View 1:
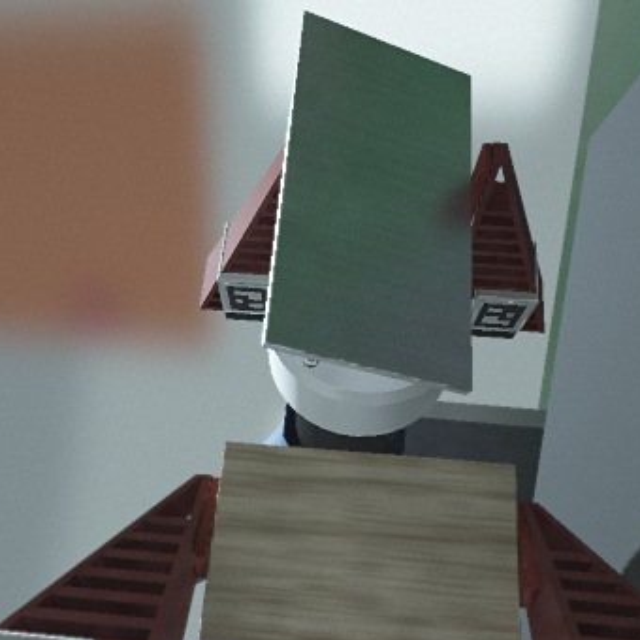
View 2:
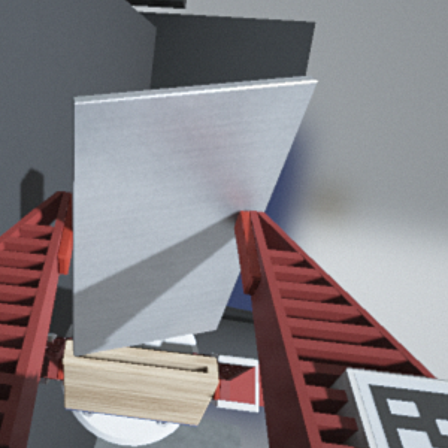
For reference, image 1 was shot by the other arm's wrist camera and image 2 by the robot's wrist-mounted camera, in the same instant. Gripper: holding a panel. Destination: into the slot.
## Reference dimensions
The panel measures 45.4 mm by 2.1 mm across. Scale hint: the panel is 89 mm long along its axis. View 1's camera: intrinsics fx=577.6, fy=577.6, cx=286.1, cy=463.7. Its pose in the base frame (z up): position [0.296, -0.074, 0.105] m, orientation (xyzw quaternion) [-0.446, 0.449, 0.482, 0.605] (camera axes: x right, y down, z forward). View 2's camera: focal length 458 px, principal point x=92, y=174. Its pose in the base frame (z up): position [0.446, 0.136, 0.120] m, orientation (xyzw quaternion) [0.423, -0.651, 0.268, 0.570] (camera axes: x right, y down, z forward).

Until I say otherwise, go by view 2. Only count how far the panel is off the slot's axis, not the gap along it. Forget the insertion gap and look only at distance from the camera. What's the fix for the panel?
Move it away from the camera.

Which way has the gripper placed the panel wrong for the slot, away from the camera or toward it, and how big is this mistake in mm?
Toward the camera, 2.9 mm.

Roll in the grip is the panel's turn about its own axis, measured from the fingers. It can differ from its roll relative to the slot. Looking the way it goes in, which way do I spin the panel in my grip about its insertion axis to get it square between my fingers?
Clockwise

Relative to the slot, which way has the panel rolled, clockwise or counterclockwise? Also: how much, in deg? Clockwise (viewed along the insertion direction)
Counterclockwise, 18 degrees

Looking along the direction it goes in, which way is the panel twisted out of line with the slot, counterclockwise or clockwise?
It's twisted 18° counterclockwise out of line.
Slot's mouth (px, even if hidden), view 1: x=366, y=460
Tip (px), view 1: x=370, y=370
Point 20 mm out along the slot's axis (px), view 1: x=371, y=364
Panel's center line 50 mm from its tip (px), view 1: x=382, y=173
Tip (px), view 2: x=145, y=339
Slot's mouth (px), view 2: x=140, y=361
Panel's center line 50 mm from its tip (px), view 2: x=168, y=233
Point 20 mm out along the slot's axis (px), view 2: x=146, y=331
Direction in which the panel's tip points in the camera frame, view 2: [-0.03, 0.74, 0.67]
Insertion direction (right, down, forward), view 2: [-0.03, 0.74, 0.67]
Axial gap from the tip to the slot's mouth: 0.0201 m
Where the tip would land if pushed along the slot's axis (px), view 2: x=139, y=369
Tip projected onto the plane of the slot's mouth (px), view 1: x=365, y=465
